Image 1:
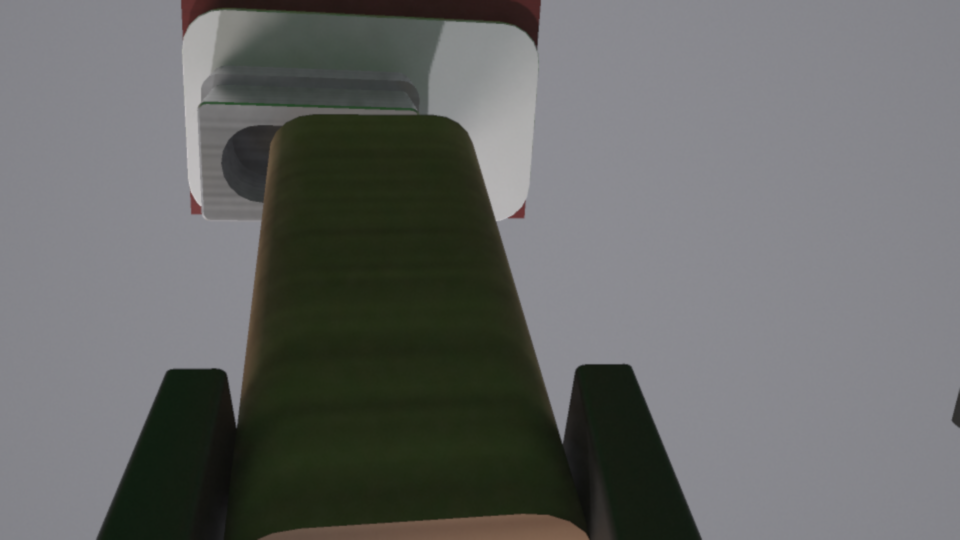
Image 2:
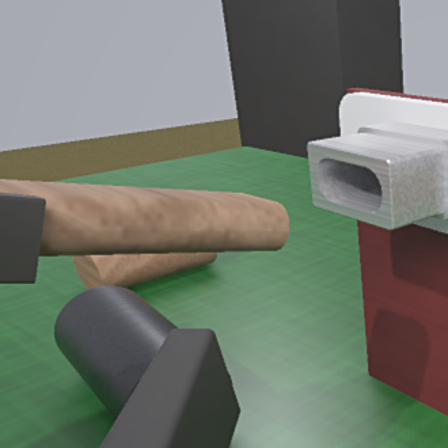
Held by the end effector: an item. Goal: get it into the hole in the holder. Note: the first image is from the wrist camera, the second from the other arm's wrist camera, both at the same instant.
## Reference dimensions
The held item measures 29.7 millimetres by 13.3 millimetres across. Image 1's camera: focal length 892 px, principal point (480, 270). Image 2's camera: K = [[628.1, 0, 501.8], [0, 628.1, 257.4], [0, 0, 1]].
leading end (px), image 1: (373, 156)
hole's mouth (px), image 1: (311, 165)
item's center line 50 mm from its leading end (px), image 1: (394, 384)
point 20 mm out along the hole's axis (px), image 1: (309, 194)
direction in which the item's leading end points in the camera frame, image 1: [-0.14, -0.56, 0.82]
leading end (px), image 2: (257, 221)
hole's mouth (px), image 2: (347, 184)
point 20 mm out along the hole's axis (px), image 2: (289, 199)
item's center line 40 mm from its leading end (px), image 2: (97, 218)
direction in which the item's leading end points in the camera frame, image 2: [0.59, -0.03, 0.81]
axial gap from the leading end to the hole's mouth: 24.8 mm
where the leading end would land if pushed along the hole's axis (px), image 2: (330, 201)
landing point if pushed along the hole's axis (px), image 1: (365, 126)
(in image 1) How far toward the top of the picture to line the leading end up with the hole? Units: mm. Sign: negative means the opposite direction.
-6.5
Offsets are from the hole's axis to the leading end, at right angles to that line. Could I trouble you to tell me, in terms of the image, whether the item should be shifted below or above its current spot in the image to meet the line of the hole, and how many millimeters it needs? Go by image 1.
Below, 6.5 mm
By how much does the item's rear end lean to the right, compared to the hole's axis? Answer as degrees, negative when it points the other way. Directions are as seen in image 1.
-1
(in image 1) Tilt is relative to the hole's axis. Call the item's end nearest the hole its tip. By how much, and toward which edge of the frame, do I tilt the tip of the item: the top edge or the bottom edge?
15° toward the bottom edge
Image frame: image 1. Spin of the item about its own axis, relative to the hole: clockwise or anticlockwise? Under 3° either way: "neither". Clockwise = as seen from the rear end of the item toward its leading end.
neither
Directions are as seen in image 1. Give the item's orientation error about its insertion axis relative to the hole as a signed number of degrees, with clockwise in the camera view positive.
-2°
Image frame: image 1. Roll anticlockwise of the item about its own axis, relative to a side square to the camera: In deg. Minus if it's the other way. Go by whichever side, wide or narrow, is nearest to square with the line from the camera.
-5
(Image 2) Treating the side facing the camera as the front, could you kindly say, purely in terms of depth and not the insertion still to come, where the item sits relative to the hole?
Behind it
